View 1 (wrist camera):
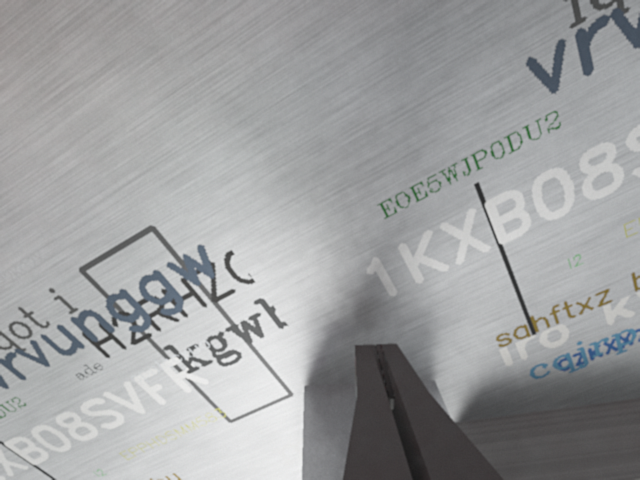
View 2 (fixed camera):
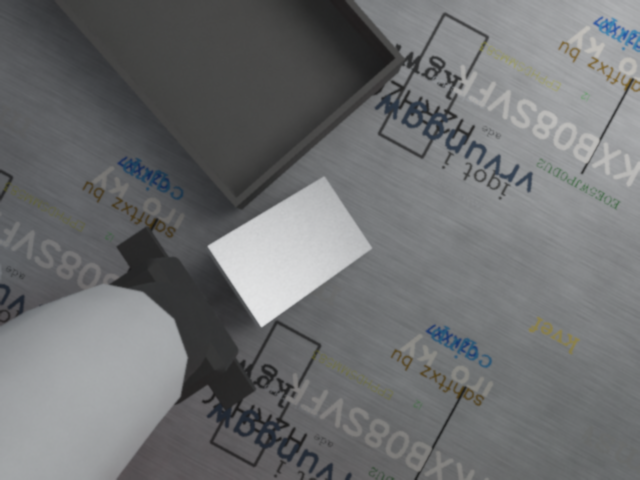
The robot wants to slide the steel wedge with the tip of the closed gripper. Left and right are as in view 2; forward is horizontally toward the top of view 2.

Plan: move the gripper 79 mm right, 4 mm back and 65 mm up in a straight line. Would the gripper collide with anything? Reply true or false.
true
